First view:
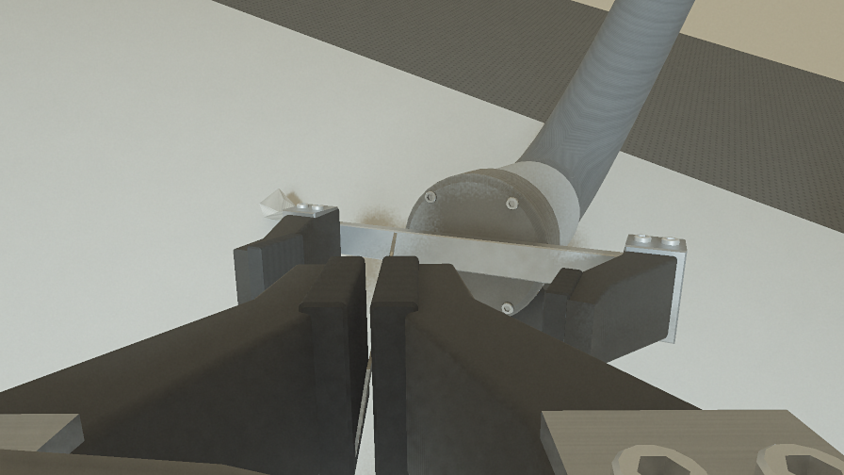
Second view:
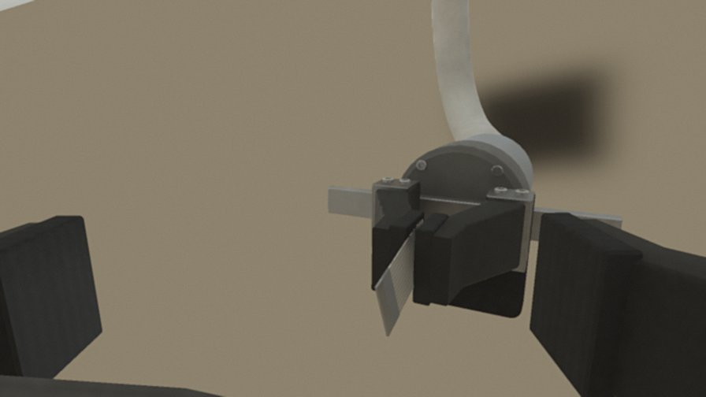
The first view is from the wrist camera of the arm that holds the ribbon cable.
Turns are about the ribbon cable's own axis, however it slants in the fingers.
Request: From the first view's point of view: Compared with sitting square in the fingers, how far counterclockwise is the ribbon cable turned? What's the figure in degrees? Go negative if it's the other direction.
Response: -10
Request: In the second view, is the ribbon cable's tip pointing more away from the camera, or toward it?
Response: toward
